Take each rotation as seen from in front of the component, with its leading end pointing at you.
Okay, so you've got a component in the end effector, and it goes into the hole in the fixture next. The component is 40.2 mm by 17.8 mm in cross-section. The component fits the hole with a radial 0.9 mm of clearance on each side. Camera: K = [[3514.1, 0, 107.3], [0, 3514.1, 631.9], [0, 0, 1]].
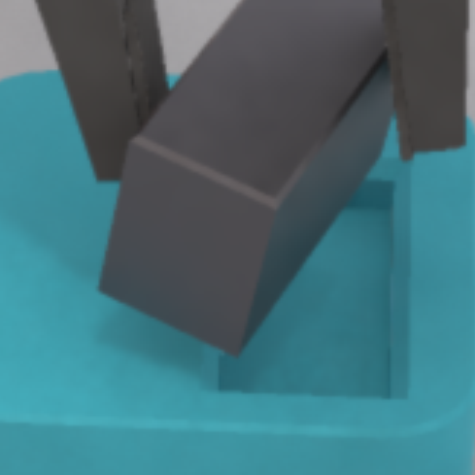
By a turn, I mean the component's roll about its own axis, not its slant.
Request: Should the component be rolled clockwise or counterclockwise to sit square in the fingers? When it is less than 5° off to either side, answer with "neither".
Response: clockwise
